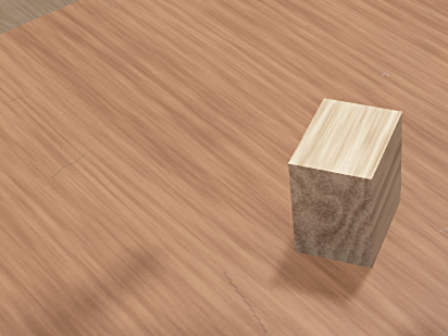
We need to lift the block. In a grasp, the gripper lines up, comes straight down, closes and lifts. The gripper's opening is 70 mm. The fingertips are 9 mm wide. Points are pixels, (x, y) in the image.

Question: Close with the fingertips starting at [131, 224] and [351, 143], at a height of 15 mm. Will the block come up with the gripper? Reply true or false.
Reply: false
